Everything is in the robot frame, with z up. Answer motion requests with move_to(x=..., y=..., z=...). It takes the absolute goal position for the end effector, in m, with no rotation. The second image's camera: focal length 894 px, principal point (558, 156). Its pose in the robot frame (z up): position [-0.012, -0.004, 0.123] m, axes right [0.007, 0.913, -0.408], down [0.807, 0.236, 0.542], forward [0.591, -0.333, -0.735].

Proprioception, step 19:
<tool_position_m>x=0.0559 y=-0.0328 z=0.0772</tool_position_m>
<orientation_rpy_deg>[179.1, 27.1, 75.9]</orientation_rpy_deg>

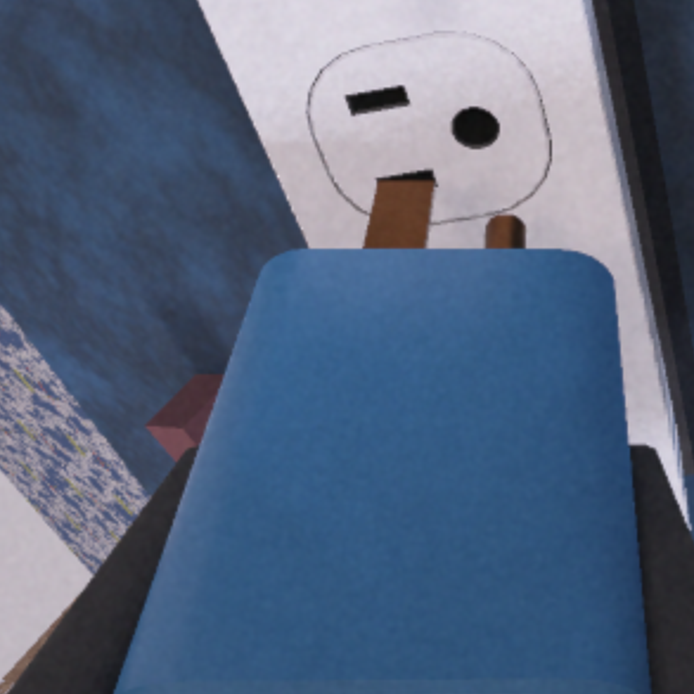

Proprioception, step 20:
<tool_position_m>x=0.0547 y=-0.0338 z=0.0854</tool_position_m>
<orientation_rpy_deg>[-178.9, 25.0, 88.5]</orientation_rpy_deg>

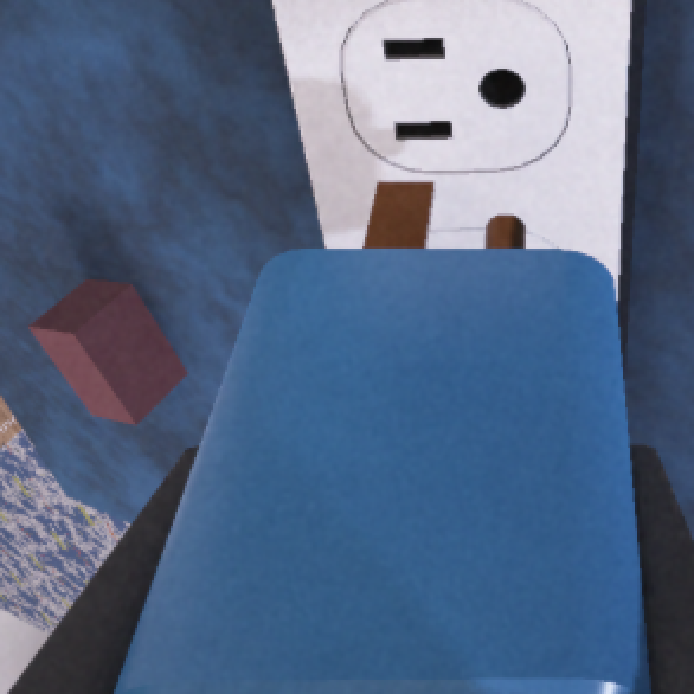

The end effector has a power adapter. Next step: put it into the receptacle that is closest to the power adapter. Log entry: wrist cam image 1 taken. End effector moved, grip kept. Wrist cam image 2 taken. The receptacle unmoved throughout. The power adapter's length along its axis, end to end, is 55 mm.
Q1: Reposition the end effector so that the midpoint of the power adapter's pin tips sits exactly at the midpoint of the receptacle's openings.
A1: move_to(x=0.0492, y=-0.0436, z=0.0666)
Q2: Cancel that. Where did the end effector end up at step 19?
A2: x=0.0559 y=-0.0328 z=0.0772
